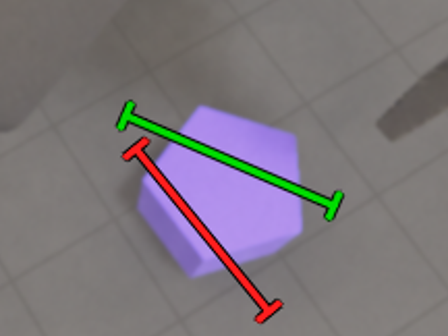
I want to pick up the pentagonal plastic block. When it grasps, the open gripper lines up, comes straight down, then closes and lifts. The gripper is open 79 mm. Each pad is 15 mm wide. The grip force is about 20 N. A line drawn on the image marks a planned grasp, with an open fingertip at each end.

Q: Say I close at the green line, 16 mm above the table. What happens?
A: It's held firmly, and lifts cleanly.
